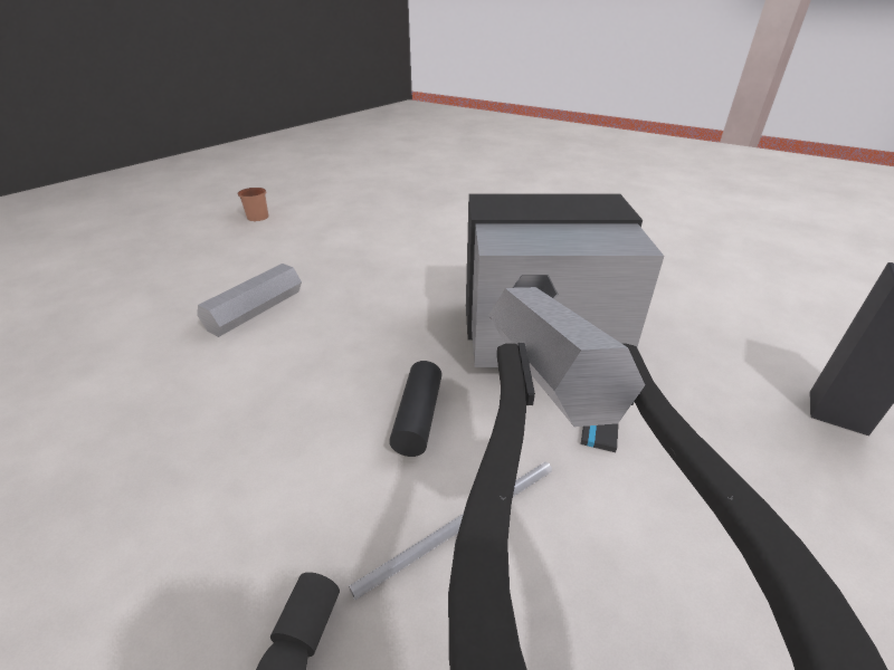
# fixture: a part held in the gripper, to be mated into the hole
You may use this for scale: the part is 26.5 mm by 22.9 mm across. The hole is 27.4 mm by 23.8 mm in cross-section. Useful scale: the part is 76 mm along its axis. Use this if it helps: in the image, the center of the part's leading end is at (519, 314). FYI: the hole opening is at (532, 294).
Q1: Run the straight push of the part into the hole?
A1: No. Swing the part's tail end 14 degrees to the left and 14 degrees further from the camera, pivoting on its tip. Move the part 8.6 mm to the right and 31.5 mm further from the camera. Then push it straight in.
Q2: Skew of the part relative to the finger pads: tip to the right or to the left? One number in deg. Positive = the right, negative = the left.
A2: -9
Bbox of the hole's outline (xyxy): [509, 276, 555, 312]
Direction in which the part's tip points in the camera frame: [-0.15, -0.31, 0.94]
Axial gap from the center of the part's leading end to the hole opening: 61.6 mm
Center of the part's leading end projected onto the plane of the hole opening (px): (504, 250)
